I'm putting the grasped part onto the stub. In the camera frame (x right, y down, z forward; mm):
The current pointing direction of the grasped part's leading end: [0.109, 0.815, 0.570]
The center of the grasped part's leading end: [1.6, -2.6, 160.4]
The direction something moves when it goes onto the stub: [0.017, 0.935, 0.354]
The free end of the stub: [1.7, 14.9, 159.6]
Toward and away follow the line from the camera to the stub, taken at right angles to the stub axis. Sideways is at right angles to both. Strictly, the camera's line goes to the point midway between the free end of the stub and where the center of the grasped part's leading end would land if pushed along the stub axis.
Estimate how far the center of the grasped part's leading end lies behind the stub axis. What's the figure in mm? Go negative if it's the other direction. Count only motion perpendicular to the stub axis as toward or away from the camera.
7.0

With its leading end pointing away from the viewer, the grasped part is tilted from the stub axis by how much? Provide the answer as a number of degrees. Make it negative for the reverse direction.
14

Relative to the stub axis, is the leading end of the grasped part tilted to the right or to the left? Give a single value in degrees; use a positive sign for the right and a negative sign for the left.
5
